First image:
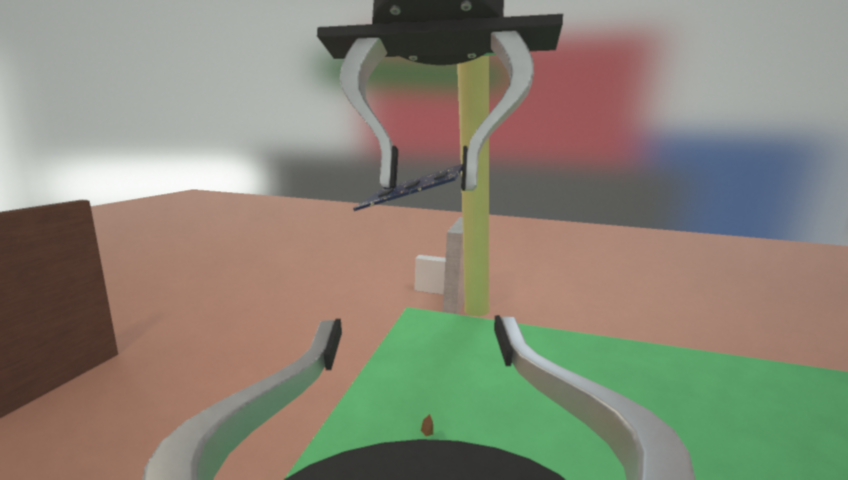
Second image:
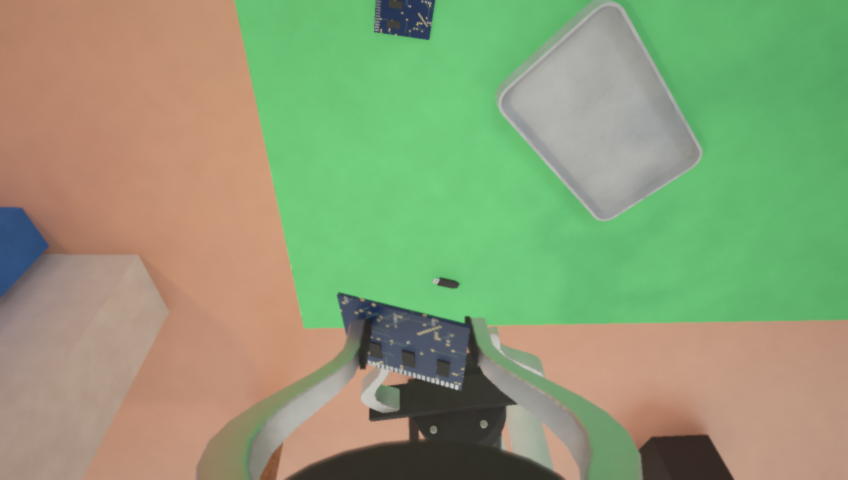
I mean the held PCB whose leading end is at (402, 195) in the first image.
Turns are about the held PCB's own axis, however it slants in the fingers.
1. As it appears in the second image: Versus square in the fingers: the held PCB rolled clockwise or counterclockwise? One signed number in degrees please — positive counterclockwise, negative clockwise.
-18
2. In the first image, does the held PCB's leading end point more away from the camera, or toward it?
toward
